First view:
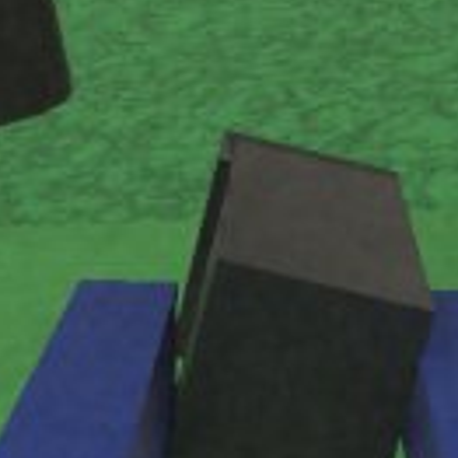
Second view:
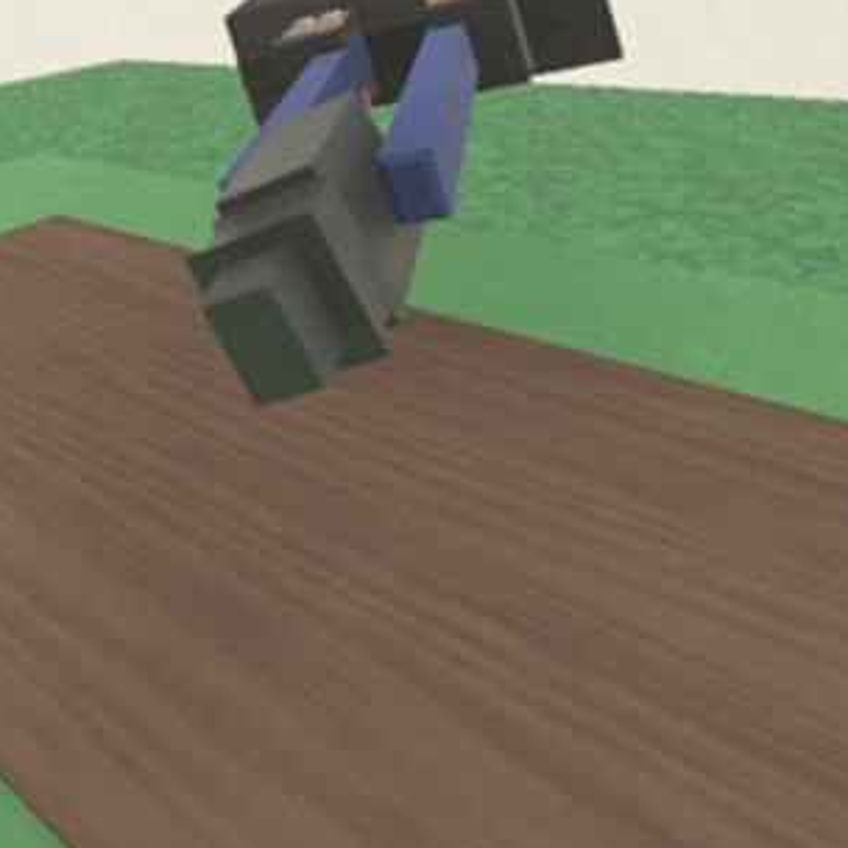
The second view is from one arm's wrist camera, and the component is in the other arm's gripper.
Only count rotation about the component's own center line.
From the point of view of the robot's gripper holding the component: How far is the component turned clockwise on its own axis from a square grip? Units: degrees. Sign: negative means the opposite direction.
12.5
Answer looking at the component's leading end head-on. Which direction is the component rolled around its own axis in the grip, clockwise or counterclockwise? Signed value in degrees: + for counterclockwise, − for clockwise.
12.5
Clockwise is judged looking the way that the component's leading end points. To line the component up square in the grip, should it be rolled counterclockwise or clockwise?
counterclockwise
